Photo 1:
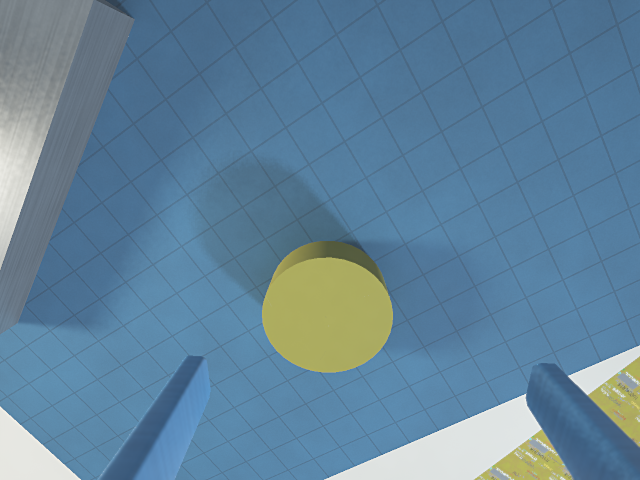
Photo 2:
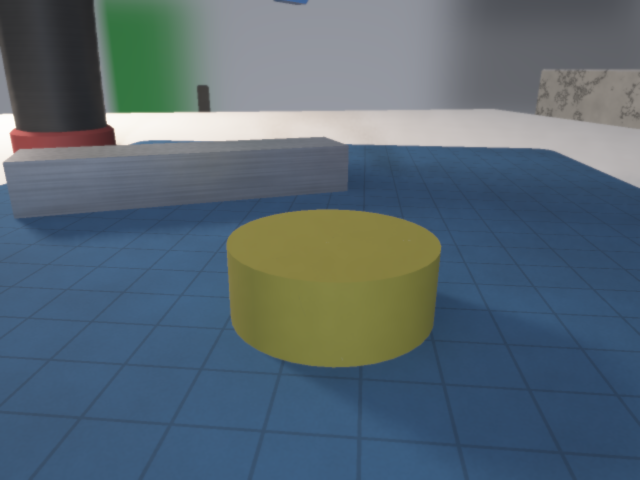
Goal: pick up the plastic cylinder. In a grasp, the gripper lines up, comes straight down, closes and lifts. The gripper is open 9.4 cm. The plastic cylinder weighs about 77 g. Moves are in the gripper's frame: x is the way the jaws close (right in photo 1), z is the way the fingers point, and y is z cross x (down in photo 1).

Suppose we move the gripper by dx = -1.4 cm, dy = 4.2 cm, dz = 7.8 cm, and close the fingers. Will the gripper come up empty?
No

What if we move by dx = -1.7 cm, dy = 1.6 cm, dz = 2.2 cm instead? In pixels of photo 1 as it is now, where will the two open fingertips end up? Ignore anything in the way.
(187, 369) and (441, 374)

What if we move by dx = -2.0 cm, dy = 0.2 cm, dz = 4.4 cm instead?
(198, 307) and (423, 311)

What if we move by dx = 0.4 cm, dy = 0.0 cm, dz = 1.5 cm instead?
(233, 345) and (516, 351)

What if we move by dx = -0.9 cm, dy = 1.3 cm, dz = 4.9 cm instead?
(227, 324) and (443, 328)

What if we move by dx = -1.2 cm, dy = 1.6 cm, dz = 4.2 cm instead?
(217, 338) and (440, 342)

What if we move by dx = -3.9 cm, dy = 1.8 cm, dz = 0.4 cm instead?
(103, 409) and (388, 417)

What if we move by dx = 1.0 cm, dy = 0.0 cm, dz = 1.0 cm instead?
(248, 355) and (543, 361)
